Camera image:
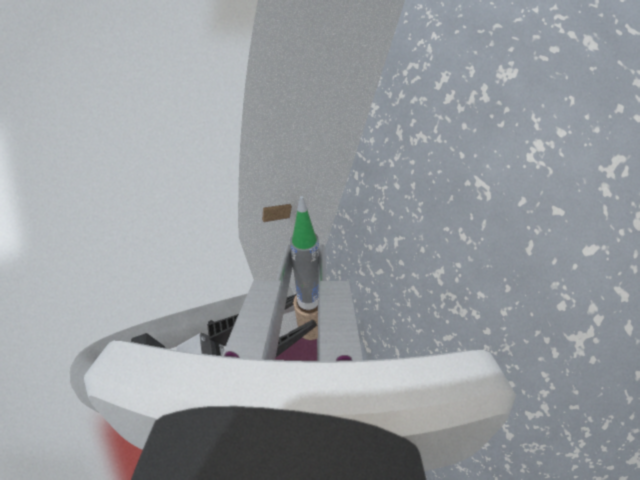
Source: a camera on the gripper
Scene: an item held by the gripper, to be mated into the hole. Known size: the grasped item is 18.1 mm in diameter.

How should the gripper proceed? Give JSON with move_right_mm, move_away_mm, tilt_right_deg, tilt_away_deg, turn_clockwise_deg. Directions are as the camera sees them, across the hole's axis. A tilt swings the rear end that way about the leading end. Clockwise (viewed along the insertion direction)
{"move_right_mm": 0.4, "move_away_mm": 0.2, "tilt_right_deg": 0, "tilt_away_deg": 0, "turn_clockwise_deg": 0}
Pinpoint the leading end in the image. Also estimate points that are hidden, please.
(308, 300)
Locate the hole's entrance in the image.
(309, 301)
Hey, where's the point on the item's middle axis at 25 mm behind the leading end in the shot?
(307, 283)
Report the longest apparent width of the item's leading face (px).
19
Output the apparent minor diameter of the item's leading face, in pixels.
16
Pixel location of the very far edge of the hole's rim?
(308, 291)
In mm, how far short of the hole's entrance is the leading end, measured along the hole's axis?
2 mm
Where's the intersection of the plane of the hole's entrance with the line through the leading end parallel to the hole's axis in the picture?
(308, 302)
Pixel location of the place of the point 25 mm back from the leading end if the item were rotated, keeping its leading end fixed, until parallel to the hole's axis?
(307, 283)
